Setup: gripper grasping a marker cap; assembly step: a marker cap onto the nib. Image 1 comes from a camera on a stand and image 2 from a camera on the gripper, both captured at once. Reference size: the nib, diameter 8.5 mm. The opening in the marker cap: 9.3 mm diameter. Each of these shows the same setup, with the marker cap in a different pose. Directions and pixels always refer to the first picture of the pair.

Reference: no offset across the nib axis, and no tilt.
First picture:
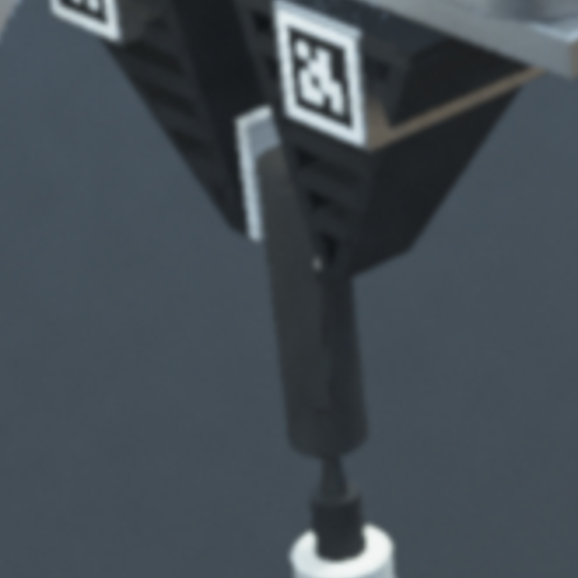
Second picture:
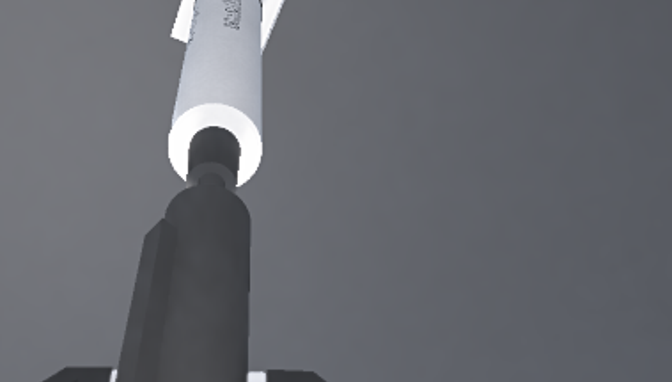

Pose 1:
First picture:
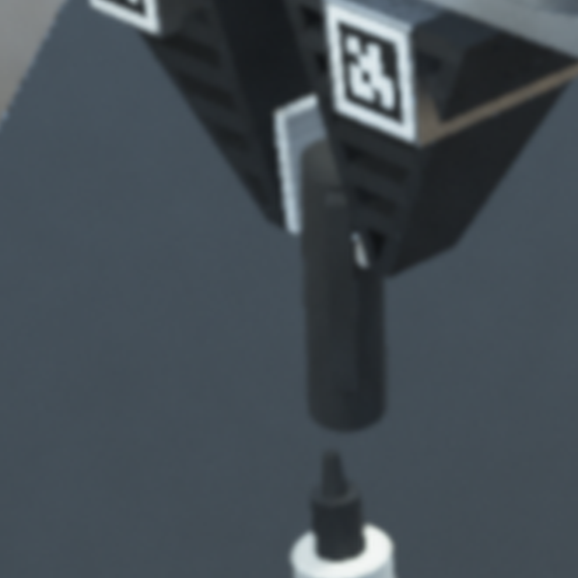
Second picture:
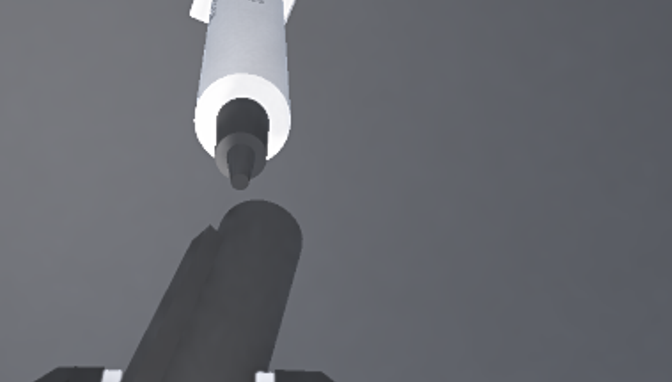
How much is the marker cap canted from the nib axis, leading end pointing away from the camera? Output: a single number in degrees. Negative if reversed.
11
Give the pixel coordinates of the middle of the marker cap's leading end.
x=347, y=407
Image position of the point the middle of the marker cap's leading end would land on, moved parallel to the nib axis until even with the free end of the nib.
x=349, y=429

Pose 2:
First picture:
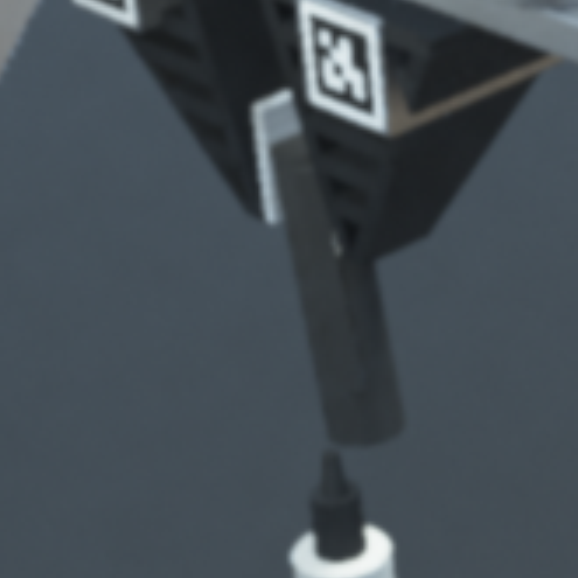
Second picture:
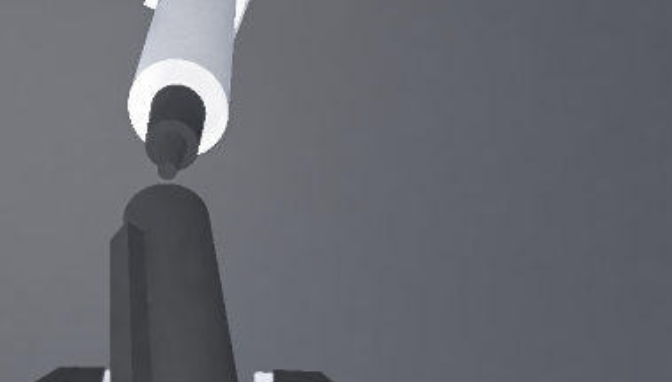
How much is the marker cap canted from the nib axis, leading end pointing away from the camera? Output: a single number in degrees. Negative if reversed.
-7
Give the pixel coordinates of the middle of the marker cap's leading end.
x=367, y=430
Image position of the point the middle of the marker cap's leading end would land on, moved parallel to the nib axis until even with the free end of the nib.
x=367, y=436
